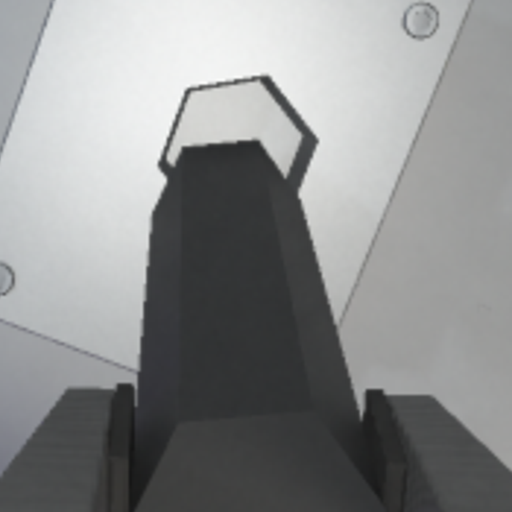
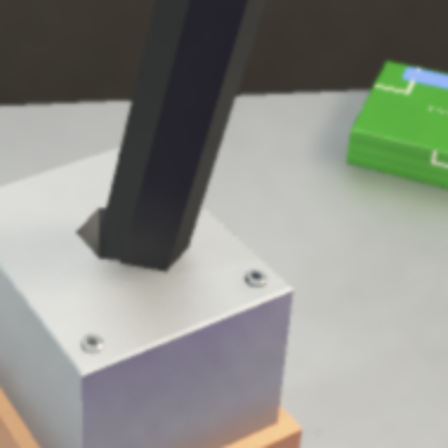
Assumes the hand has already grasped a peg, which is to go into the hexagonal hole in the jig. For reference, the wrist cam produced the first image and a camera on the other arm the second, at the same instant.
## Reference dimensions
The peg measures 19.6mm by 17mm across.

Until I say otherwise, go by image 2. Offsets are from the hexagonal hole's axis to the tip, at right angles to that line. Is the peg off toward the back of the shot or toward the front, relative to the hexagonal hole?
Toward the front

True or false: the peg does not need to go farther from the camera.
False

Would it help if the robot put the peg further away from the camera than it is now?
Yes

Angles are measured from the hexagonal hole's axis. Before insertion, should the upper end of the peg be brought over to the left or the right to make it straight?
left

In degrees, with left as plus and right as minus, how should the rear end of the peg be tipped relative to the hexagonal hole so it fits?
+10°

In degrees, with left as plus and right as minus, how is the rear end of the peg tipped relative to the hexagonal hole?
-10°

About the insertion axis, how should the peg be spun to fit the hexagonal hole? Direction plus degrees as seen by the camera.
CCW 4°

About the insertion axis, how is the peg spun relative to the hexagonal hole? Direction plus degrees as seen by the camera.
CW 4°

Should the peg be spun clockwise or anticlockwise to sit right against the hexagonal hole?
anticlockwise

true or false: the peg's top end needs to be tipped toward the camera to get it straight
false

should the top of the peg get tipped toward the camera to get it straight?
no

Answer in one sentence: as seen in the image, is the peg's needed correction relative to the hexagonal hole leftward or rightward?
Its needed correction is leftward.
